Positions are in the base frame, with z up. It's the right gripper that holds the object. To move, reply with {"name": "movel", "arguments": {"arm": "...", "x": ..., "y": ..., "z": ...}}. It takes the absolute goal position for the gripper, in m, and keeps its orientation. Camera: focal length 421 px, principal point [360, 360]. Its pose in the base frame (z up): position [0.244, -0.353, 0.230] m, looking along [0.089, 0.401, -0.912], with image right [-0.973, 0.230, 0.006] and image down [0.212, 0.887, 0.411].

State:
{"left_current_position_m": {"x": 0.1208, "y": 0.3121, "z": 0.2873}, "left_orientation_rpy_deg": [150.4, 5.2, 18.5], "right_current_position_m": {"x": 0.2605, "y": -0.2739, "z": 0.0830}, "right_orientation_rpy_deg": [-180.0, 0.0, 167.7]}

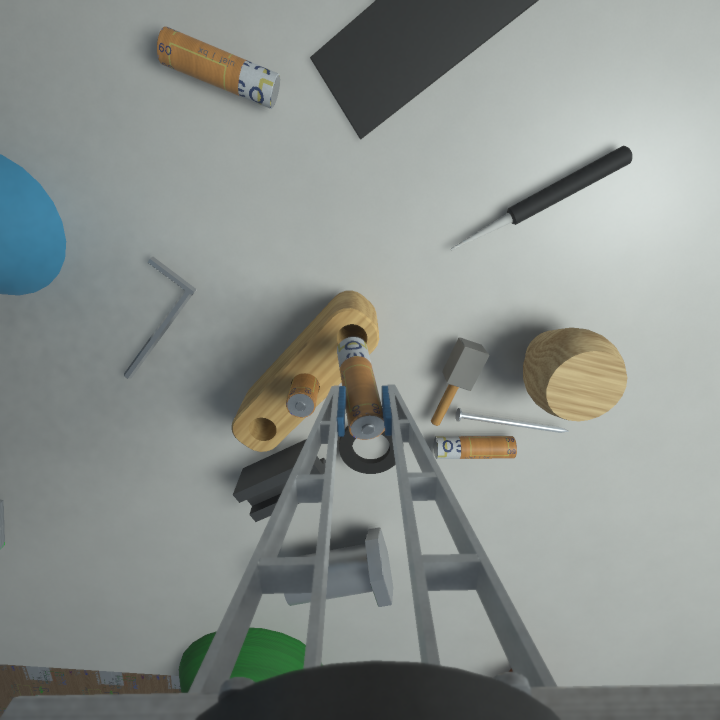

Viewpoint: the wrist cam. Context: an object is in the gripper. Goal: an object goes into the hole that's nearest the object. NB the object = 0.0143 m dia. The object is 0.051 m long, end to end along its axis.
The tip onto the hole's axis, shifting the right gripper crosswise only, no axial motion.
{"name": "movel", "arguments": {"arm": "right", "x": 0.2605, "y": -0.2739, "z": 0.0830}}

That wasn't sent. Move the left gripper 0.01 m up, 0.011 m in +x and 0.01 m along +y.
{"name": "movel", "arguments": {"arm": "left", "x": 0.1318, "y": 0.3221, "z": 0.2973}}
